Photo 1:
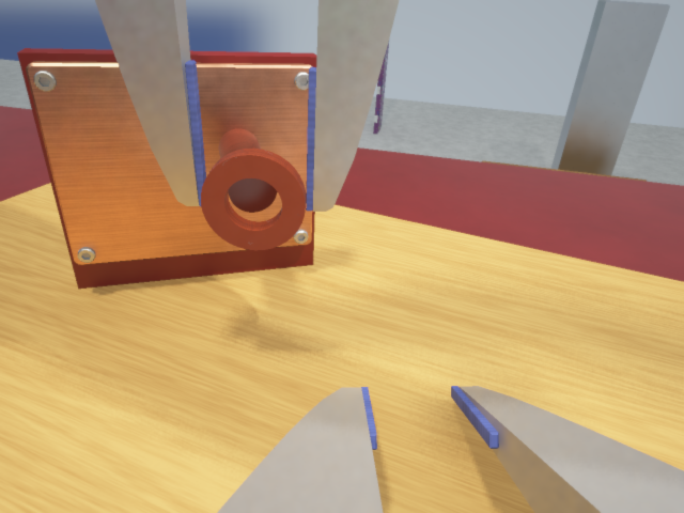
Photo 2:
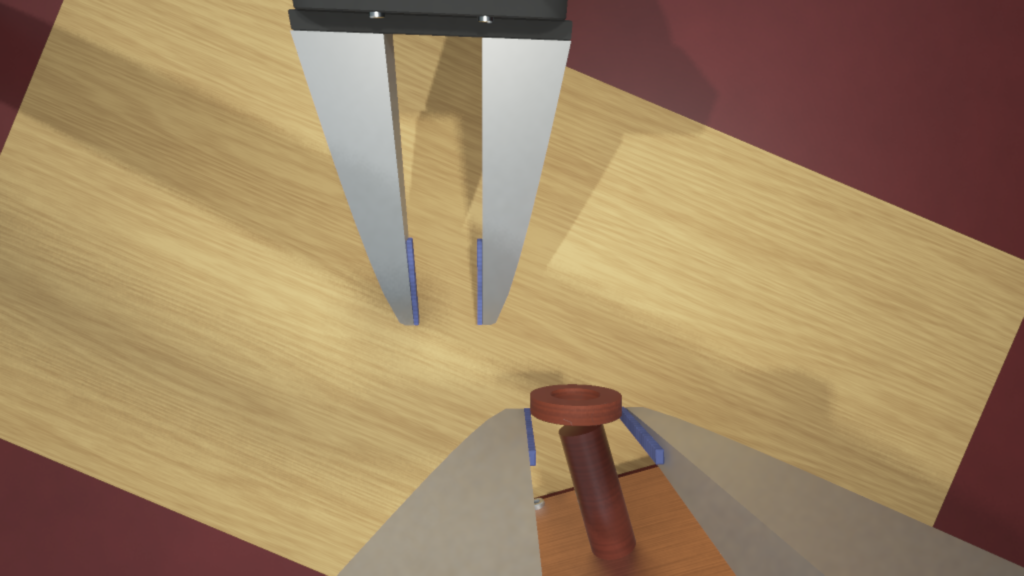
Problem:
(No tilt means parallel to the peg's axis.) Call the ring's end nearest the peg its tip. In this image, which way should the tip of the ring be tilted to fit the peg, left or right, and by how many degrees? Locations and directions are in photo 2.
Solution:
Right, 15.0 degrees

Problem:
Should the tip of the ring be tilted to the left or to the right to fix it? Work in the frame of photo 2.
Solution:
The tip should be tilted to the right.

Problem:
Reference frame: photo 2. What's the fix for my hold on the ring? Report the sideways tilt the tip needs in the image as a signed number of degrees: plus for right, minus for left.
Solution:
15.0°
